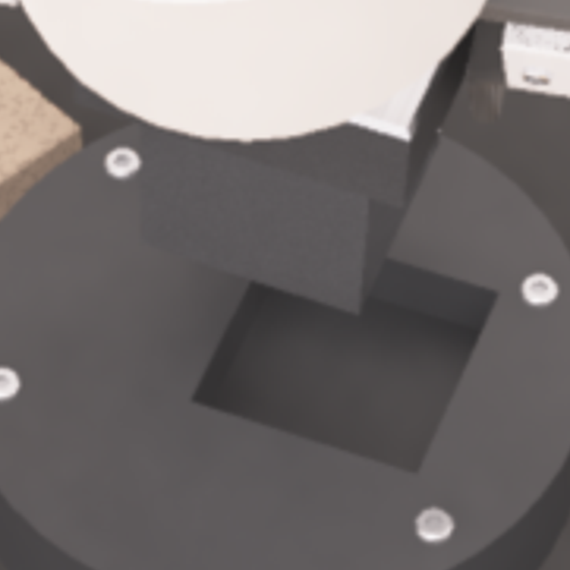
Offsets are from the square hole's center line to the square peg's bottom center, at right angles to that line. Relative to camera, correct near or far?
Near
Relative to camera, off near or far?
Far
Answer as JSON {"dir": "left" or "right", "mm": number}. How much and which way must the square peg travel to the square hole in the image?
{"dir": "right", "mm": 9}
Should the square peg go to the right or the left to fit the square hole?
It should go to the right.
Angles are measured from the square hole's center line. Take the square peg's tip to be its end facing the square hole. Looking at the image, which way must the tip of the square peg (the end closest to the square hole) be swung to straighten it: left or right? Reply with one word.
right
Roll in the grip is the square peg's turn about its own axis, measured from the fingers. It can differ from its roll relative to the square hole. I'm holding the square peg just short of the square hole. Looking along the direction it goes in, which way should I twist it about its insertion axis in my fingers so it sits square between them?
Counterclockwise
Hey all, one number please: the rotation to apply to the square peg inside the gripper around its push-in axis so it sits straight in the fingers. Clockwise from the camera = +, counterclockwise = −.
-7°
